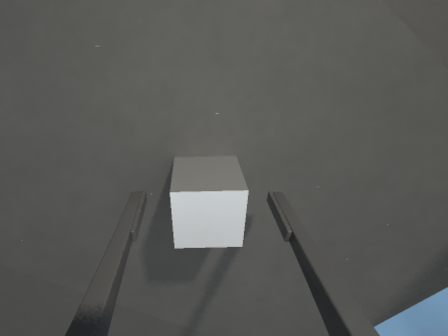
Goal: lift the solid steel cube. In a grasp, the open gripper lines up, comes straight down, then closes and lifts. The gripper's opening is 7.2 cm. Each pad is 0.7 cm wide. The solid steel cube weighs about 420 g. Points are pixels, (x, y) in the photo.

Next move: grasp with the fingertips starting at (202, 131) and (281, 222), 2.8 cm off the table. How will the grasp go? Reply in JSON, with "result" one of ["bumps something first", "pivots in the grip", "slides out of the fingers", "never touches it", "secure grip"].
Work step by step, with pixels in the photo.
Way in: clear.
The fingers overlap it by 1.0 cm from their tips.
They meet a corner or a slope.
That's too steep for friction to hold.
Answer: {"result": "slides out of the fingers"}
